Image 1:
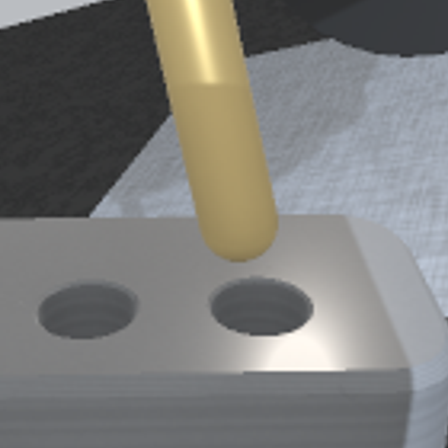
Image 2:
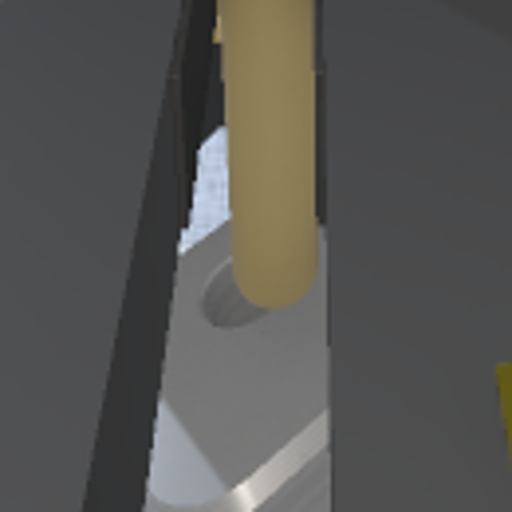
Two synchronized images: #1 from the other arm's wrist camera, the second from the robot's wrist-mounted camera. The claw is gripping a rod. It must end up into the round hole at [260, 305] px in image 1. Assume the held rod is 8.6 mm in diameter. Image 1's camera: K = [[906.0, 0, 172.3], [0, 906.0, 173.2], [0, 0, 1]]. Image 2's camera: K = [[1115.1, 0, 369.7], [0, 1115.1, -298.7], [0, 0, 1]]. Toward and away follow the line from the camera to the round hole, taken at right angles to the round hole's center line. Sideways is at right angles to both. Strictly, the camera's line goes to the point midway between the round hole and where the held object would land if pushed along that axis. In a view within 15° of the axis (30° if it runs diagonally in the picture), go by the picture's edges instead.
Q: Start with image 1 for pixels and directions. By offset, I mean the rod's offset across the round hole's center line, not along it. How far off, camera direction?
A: 6.1 mm too far from the camera.
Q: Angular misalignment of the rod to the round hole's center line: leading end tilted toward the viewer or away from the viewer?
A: Toward
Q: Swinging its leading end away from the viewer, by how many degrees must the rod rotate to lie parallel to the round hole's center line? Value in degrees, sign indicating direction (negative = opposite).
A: 12
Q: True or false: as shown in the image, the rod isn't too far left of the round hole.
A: False
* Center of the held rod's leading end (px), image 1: [246, 259]
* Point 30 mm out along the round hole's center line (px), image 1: [272, 21]
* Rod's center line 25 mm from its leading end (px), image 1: [196, 32]
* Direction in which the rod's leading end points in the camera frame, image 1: [0.23, 0.96, 0.19]
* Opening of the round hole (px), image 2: [247, 284]
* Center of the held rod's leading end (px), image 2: [276, 293]
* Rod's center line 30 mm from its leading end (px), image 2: [269, 38]
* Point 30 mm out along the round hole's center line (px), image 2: [144, 41]
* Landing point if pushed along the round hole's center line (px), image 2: [282, 308]
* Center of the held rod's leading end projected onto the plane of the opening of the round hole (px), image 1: [246, 273]
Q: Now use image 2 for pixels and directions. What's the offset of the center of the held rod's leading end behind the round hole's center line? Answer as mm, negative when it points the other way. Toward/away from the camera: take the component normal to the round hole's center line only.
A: -5.8
